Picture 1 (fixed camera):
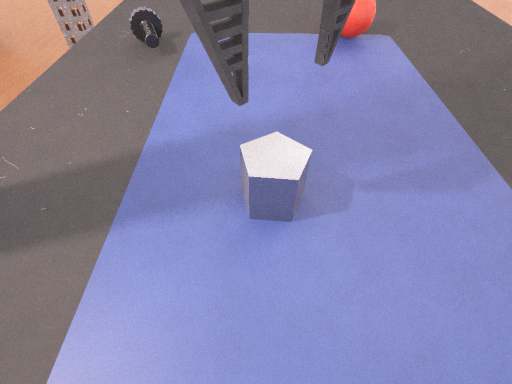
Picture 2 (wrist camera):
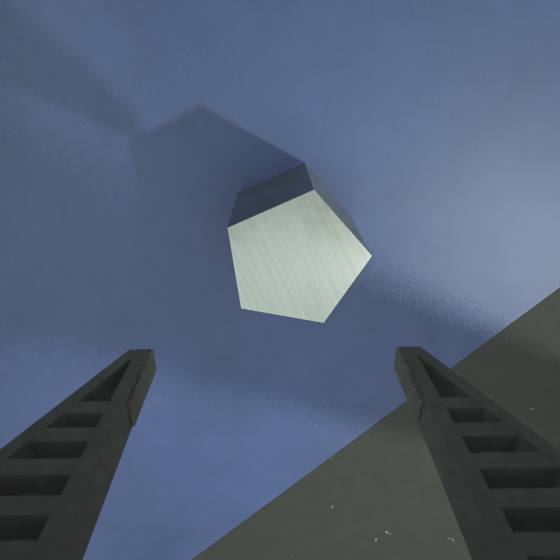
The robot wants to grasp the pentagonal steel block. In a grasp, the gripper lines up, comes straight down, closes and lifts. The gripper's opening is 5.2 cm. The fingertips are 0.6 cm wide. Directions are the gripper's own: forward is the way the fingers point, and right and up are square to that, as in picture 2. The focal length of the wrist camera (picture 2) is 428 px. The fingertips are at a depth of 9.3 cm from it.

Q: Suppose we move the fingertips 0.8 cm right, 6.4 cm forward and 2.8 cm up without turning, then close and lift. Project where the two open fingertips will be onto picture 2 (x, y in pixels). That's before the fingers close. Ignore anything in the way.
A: [219, 166] and [380, 165]

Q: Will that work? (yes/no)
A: no
